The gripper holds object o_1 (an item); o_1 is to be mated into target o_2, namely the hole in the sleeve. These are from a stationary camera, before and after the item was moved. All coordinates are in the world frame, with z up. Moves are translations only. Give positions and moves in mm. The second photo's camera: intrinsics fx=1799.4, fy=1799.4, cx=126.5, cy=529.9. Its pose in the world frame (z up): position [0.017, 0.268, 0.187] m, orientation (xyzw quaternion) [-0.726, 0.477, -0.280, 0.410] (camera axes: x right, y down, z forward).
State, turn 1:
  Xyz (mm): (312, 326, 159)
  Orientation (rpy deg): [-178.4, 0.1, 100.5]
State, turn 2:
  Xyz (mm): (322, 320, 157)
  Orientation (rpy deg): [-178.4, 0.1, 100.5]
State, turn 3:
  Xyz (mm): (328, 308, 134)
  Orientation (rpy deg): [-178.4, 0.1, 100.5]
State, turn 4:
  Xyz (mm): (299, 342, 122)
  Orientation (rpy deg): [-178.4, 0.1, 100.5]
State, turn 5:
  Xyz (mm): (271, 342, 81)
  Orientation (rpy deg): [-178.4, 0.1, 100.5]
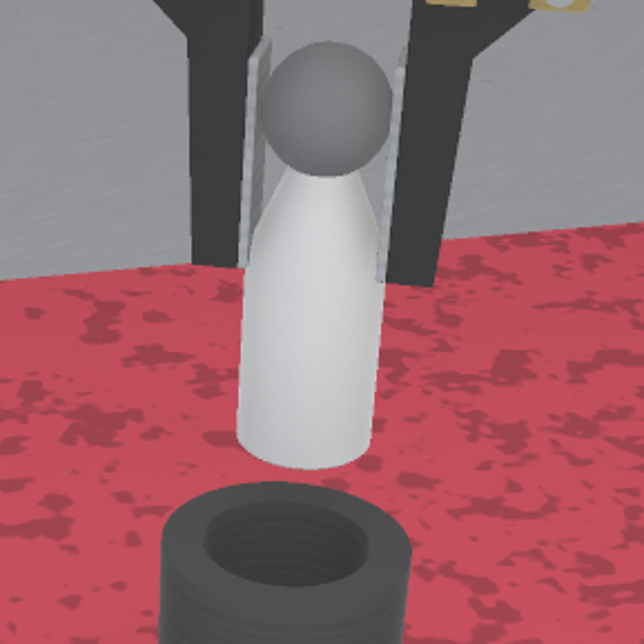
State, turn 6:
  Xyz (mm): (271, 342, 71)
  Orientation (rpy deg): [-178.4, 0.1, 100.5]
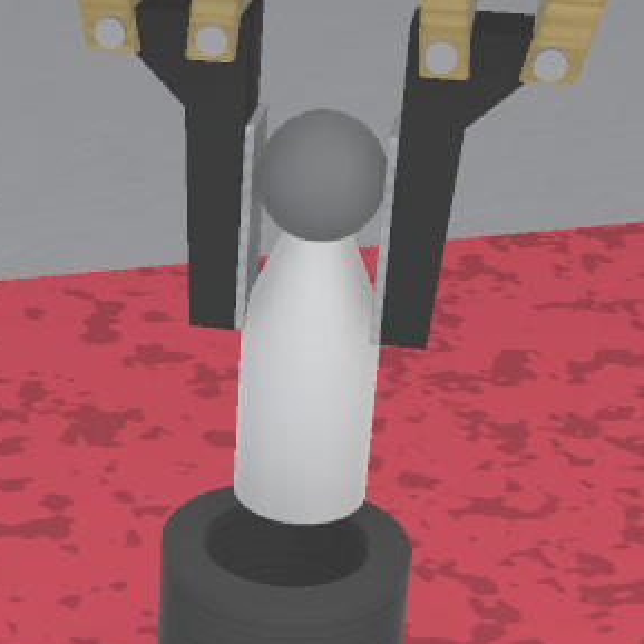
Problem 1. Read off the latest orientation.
[-178.4, 0.1, 100.5]

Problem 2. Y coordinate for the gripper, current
342

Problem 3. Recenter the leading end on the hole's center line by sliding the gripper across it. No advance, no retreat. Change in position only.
(-14, -2, 0)

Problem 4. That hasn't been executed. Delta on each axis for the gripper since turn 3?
(-57, 34, -63)
